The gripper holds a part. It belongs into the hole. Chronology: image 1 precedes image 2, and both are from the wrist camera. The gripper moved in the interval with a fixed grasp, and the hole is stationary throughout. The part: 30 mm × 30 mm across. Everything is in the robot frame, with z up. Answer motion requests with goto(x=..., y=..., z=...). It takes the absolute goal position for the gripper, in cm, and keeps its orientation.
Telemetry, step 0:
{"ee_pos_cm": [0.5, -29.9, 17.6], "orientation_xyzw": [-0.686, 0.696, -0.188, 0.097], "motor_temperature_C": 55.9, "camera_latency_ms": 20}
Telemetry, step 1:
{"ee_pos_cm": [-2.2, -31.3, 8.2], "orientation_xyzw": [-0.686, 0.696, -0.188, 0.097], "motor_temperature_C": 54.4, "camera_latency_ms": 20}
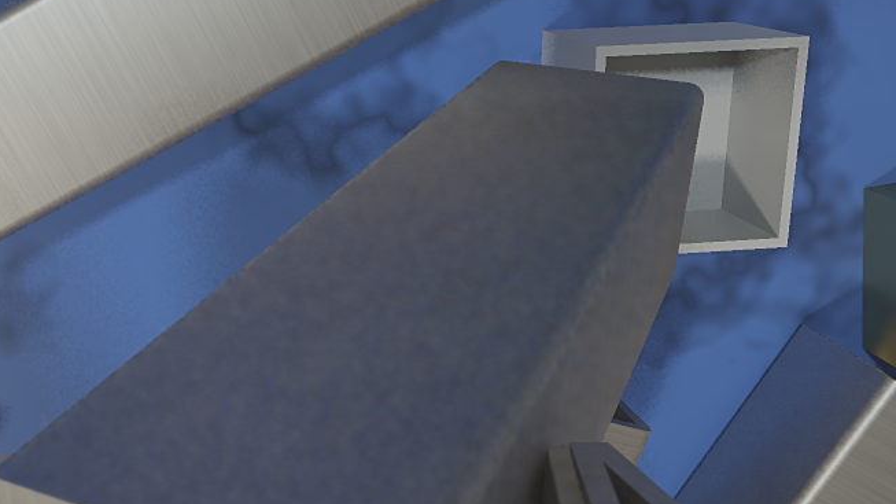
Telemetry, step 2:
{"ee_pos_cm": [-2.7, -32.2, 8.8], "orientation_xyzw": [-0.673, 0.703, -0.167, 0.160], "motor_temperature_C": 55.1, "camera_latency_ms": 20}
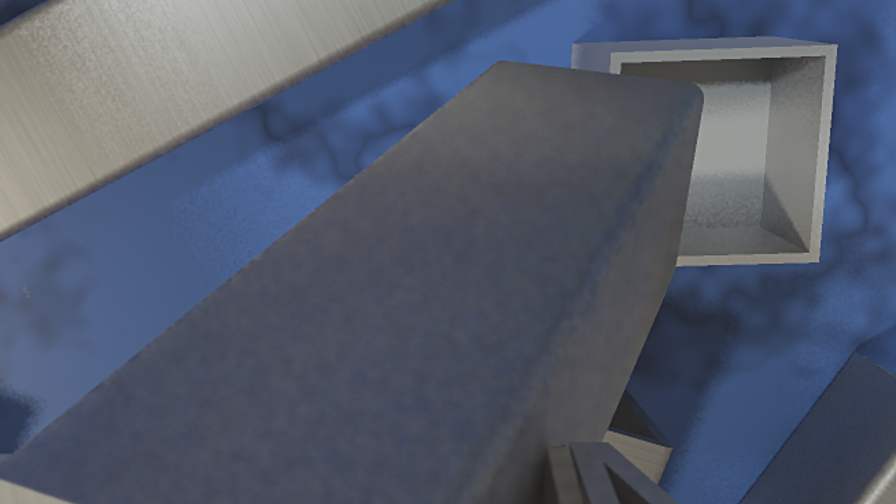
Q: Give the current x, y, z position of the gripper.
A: [-2.7, -32.2, 8.8]
